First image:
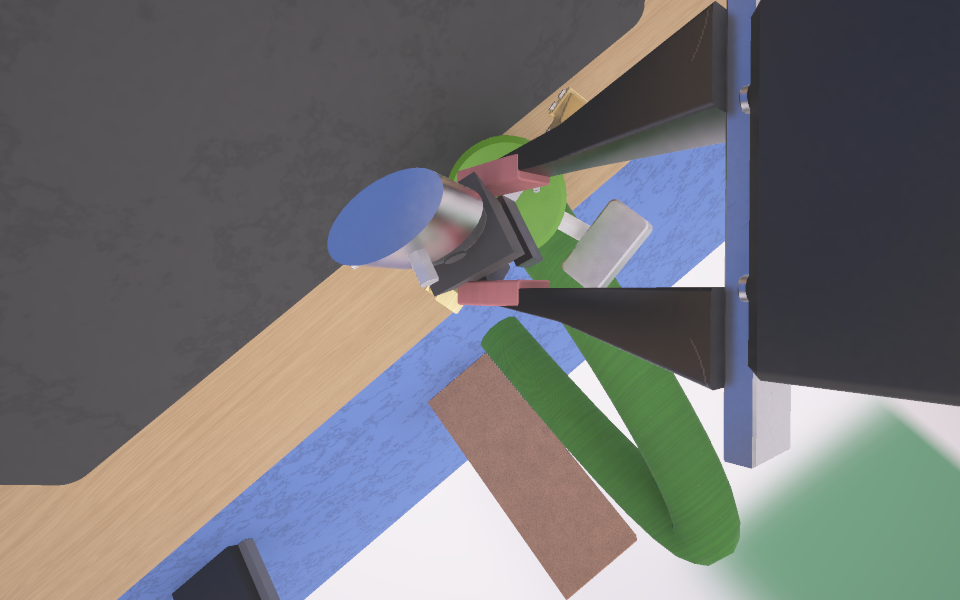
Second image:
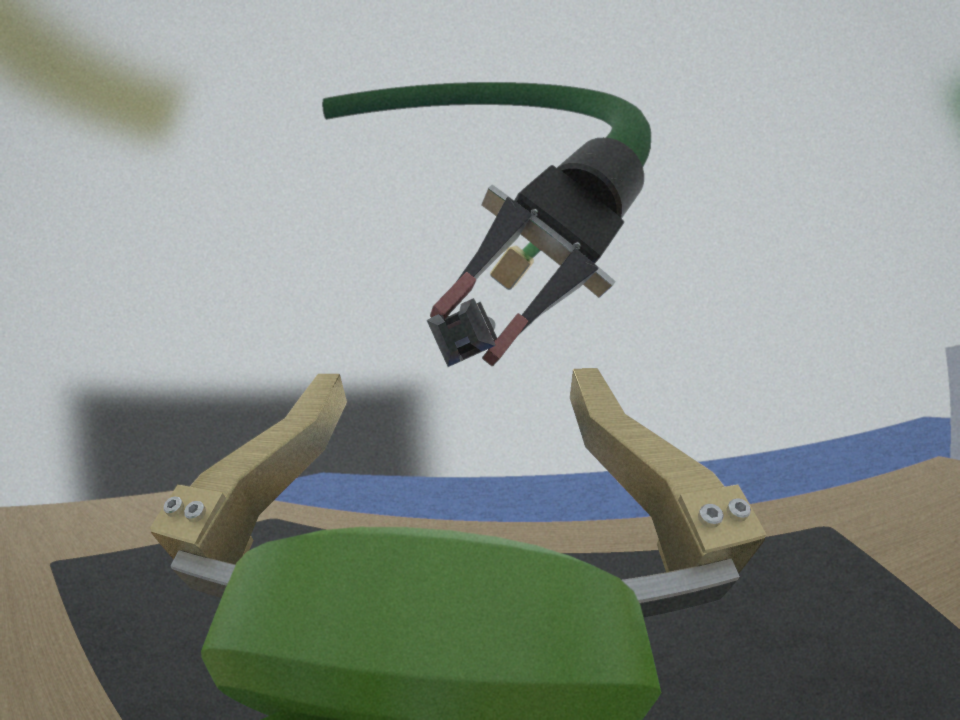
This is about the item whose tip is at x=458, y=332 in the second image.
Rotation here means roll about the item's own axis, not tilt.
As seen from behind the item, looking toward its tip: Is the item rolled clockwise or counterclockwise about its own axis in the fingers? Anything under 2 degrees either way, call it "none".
counterclockwise
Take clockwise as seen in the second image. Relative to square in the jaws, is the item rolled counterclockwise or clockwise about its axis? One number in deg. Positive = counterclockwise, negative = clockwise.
-27
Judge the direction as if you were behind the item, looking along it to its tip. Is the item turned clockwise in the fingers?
no
